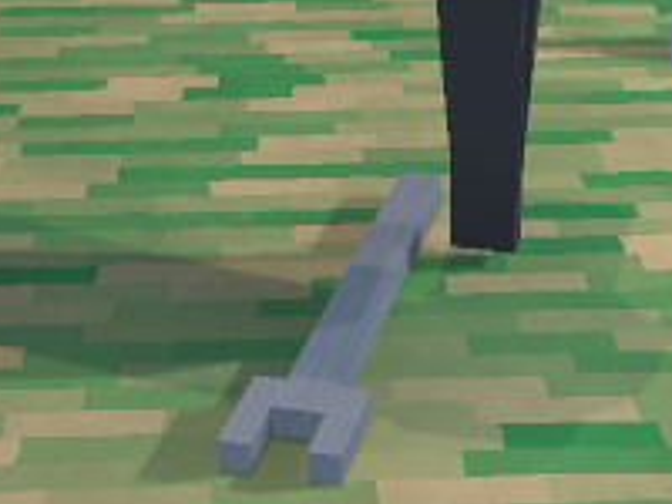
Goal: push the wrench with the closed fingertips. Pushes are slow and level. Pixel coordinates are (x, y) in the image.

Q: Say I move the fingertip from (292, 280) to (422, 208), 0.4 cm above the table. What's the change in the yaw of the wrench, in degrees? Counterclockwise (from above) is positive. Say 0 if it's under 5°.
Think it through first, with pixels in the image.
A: In the image, it goes mostly right.
The center of mass is at (354, 317).
The push's line passes above the center of mass.
Pushing right, above the center of mass, turns it clockwise.
Answer: -10
